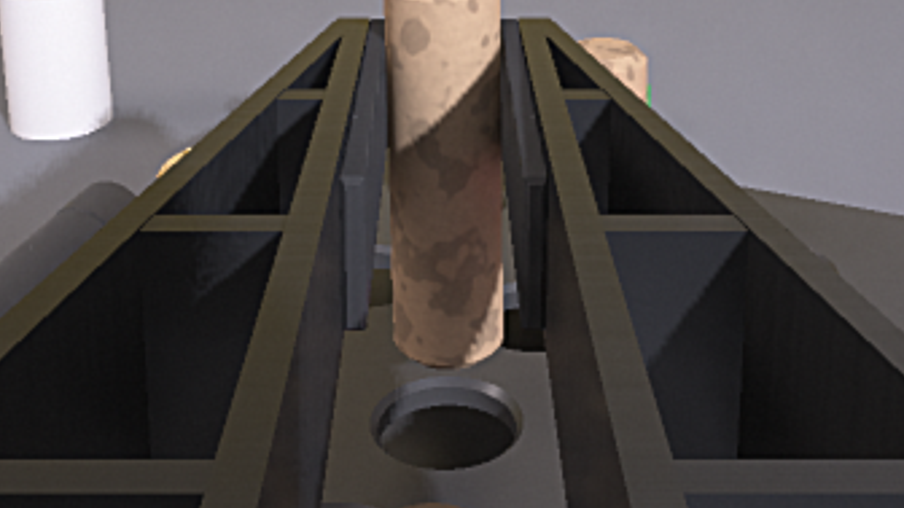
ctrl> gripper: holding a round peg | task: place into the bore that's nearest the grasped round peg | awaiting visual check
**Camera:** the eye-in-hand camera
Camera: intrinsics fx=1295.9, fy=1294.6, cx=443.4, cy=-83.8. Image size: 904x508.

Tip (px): [448, 346]
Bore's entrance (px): [446, 420]
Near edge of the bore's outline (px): [447, 465]
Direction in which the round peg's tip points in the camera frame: [0.02, 0.97, 0.24]
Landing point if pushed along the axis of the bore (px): [450, 412]
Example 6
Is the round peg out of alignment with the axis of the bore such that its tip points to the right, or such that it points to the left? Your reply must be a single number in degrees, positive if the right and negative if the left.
0
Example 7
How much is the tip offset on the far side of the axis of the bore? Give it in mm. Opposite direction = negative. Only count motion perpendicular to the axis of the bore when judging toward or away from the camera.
1
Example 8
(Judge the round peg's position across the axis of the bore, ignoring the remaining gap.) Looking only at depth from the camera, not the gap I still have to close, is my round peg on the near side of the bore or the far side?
It's on the far side.
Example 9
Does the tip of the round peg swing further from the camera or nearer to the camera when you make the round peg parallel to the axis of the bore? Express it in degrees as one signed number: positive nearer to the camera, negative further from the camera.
1
